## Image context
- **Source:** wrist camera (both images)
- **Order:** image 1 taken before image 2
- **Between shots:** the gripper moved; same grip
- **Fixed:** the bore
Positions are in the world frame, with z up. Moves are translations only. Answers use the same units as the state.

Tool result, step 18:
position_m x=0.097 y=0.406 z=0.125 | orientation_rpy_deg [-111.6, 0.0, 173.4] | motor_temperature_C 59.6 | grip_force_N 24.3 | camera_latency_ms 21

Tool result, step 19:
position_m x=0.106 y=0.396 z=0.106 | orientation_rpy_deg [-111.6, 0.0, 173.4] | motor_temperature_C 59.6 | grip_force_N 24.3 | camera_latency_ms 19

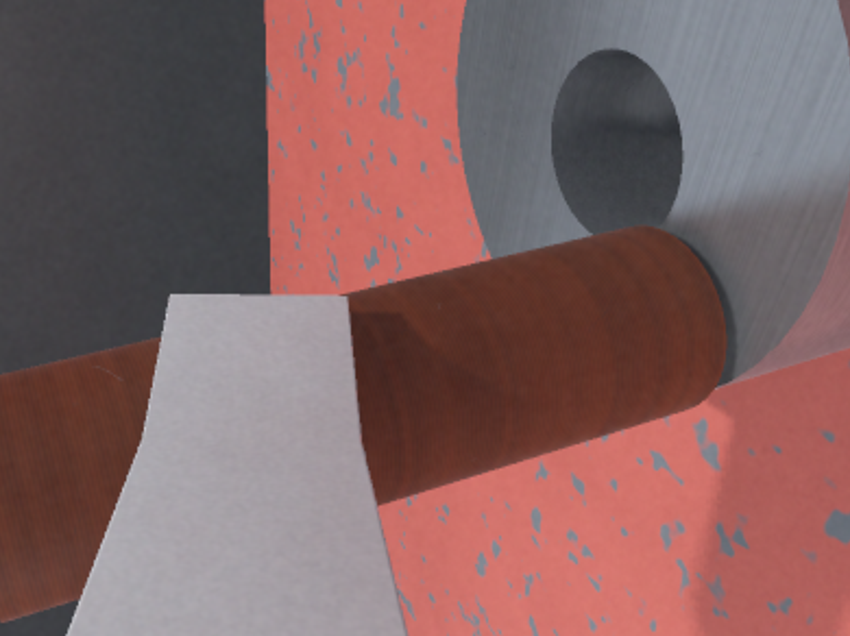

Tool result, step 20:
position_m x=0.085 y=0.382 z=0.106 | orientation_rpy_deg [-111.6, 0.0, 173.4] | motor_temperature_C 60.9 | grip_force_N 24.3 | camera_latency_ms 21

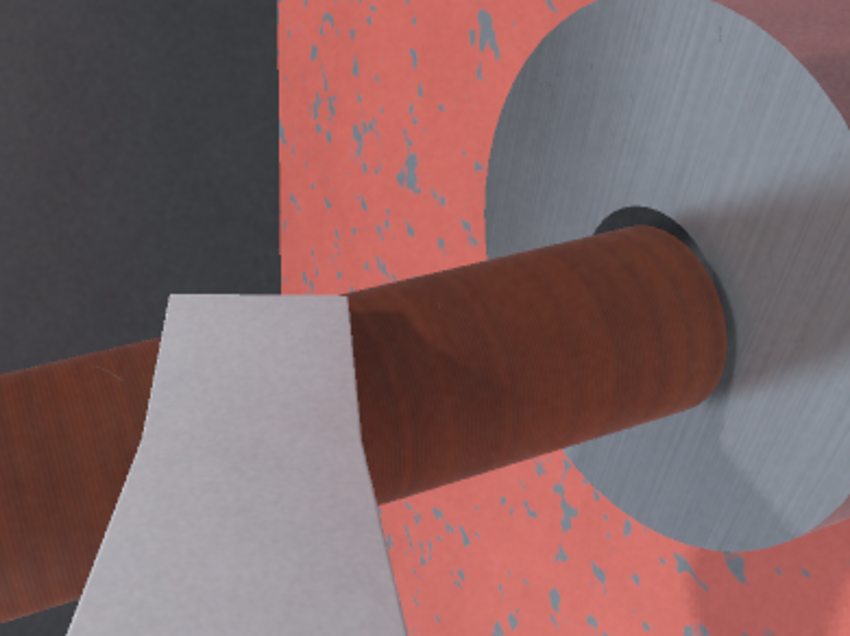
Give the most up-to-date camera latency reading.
21 ms
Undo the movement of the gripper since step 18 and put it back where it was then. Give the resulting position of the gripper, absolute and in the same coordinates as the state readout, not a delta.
x=0.097 y=0.406 z=0.125
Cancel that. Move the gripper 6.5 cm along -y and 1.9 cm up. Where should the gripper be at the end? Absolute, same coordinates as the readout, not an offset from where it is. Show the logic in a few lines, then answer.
Now at x=0.085 y=0.382 z=0.106
Move by x=0.000 y=-0.065 z=0.019
x: 0.085 + 0.000 = 0.085
y: 0.382 - 0.065 = 0.317
z: 0.106 + 0.019 = 0.125
So: x=0.085 y=0.317 z=0.125
